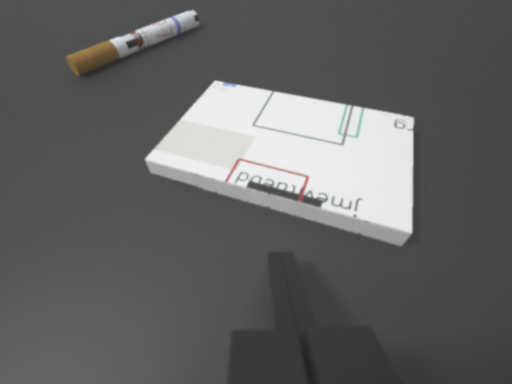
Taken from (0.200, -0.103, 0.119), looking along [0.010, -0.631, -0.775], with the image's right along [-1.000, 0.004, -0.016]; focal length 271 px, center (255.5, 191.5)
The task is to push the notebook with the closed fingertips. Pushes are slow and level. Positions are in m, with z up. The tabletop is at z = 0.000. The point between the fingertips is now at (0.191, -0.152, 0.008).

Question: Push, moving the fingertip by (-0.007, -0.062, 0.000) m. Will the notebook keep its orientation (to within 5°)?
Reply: Yes.
